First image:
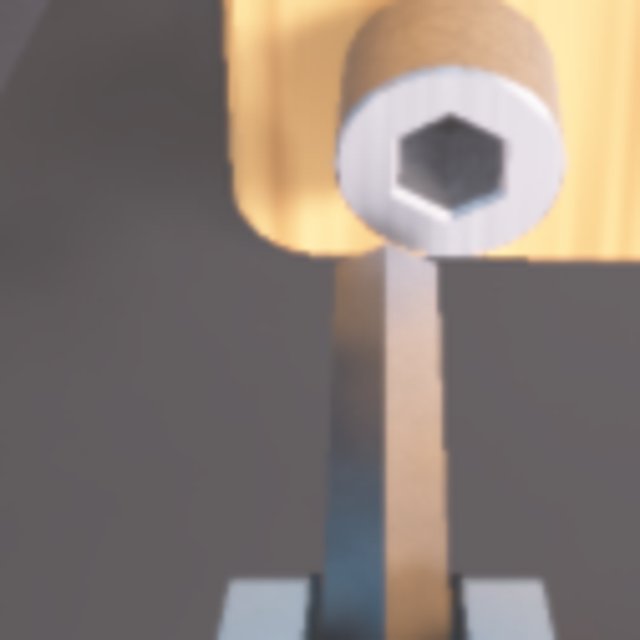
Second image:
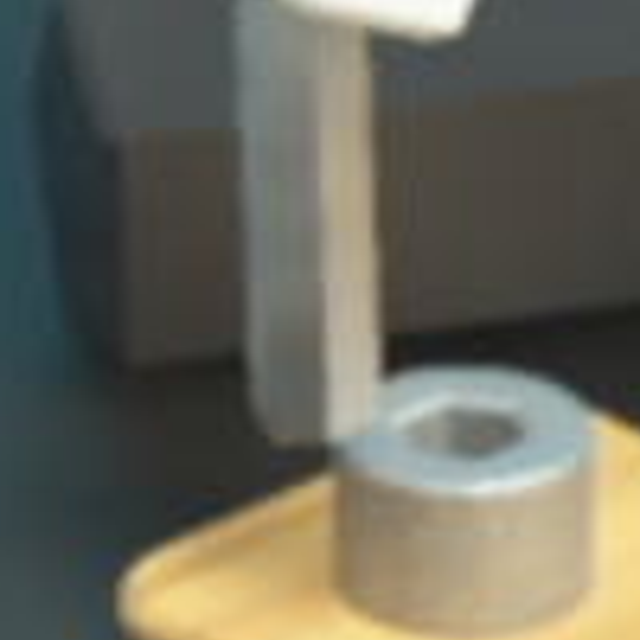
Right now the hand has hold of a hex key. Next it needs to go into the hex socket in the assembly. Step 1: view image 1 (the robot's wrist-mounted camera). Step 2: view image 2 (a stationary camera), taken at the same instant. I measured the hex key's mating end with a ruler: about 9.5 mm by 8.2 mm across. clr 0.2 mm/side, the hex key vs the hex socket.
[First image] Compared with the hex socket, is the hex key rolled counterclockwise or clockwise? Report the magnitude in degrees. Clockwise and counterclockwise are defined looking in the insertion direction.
0°
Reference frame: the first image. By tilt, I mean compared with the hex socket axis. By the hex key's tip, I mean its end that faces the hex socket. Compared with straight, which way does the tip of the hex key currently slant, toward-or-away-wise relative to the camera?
Toward the camera
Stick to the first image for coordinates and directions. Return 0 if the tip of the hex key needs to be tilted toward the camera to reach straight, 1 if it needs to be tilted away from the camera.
1
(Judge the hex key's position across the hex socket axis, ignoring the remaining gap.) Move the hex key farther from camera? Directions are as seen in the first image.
No
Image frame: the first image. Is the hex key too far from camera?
Yes
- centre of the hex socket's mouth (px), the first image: (449, 167)
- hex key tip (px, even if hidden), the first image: (386, 281)
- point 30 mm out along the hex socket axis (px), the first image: (452, 452)
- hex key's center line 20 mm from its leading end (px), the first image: (386, 480)
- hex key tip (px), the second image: (316, 416)
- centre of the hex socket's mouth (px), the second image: (462, 426)
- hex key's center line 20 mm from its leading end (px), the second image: (306, 171)
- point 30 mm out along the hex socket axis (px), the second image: (458, 49)
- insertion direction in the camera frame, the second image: [0.02, 0.94, 0.34]
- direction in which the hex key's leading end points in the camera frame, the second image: [0.04, 0.92, 0.39]
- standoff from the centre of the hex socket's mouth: 2.5 mm
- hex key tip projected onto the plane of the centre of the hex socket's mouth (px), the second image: (316, 446)
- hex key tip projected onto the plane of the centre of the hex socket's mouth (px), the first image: (386, 261)
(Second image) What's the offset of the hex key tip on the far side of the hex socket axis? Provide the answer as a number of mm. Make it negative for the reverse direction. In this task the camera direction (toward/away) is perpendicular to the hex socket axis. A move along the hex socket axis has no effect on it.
-2.9
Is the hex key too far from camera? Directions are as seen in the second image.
No
